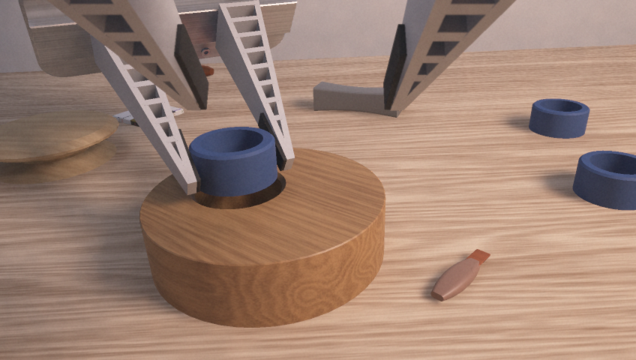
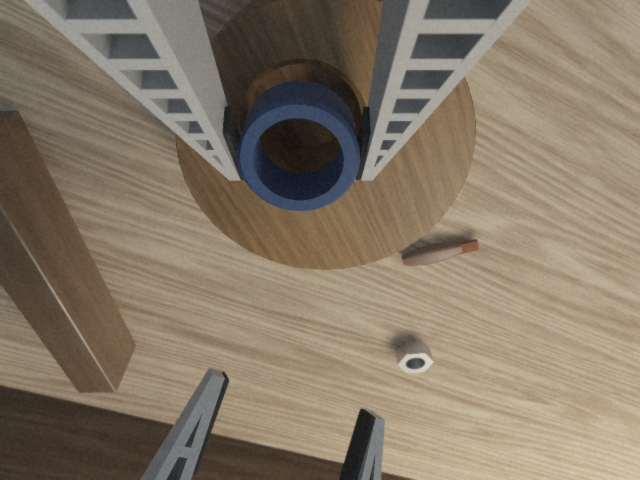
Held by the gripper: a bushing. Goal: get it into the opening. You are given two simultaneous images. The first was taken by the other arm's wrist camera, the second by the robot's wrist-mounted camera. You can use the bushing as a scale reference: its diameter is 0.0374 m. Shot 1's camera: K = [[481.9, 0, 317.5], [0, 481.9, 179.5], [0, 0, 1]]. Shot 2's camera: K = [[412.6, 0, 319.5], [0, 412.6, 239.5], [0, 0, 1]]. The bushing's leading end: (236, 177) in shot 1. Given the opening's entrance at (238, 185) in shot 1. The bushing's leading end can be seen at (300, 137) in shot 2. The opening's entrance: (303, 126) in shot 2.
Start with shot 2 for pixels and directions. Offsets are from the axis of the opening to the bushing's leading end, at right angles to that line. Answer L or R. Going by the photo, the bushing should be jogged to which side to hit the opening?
R
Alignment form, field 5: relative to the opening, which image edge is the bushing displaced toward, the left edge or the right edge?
Left edge
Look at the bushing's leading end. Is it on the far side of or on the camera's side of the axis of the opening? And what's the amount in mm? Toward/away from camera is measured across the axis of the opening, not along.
1.8 mm to the far side
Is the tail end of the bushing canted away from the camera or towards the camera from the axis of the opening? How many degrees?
0 deg
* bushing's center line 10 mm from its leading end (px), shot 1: (234, 157)
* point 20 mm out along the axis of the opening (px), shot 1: (233, 145)
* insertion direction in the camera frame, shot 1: [0.04, 0.90, 0.44]
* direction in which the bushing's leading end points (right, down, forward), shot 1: [0.04, 0.90, 0.44]
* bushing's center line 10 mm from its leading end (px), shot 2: (299, 150)
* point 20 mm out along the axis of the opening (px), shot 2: (301, 152)
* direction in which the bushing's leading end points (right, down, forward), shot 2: [0.00, -0.61, 0.79]
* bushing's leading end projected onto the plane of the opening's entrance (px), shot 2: (301, 130)
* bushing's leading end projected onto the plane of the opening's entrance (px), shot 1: (237, 187)
